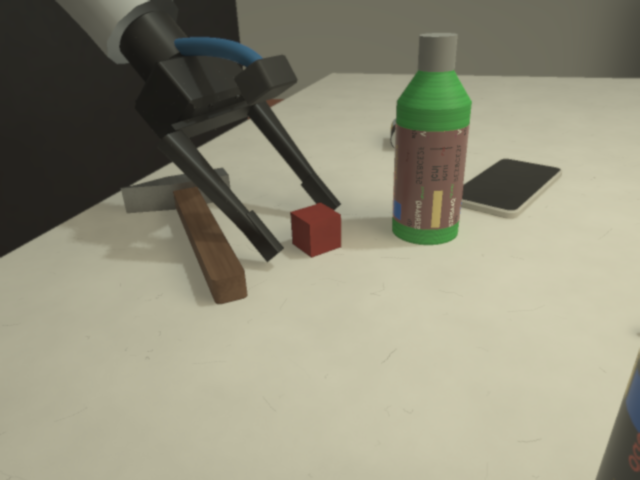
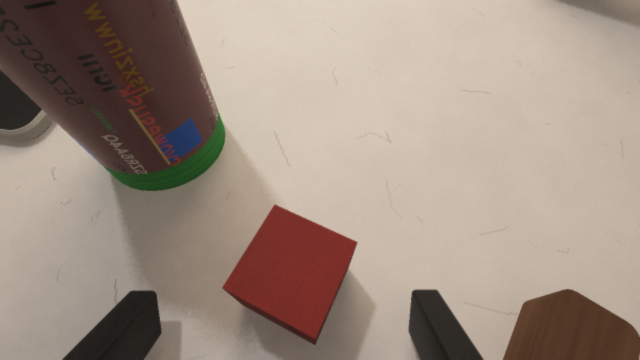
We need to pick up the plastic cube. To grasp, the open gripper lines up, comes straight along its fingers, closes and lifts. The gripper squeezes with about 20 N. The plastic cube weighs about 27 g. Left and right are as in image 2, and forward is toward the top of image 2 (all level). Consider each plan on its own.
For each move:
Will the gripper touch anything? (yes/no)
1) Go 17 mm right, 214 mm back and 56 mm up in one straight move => yes
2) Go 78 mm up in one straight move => no
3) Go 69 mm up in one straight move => no
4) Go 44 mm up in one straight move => no
